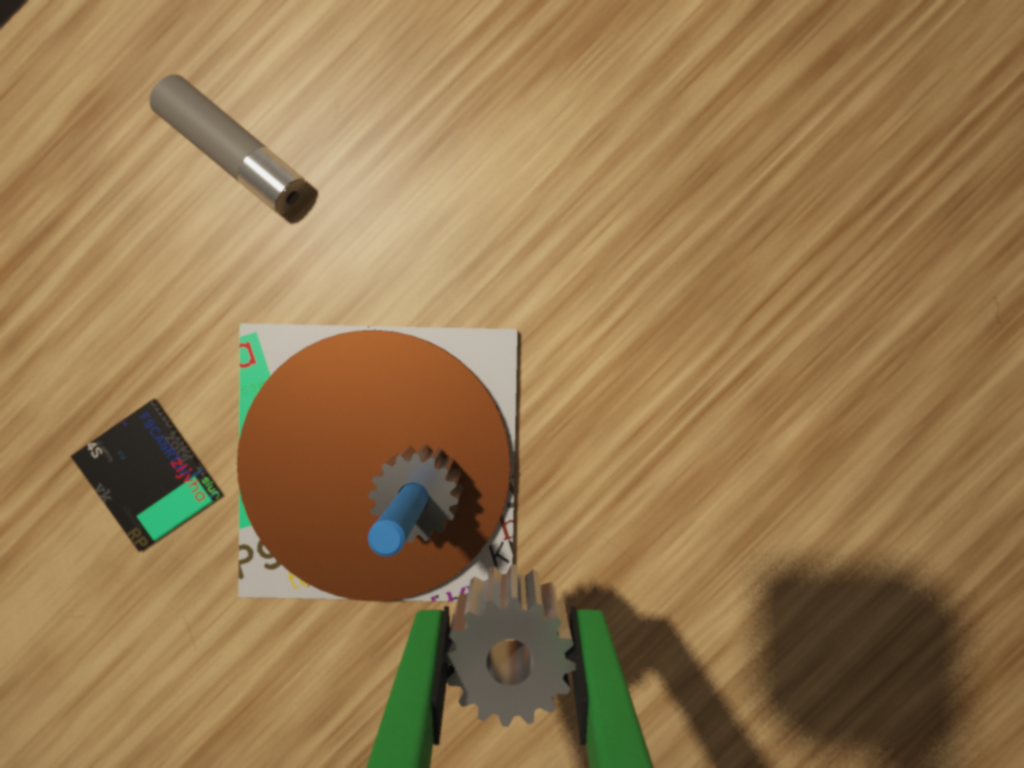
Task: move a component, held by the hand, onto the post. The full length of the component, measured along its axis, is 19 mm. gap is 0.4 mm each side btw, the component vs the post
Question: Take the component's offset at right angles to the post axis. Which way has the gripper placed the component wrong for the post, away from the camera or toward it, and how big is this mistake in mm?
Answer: Away from the camera, 11 mm.
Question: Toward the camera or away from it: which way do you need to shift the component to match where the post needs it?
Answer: Toward
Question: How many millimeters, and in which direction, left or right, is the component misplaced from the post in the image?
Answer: 32 mm, right
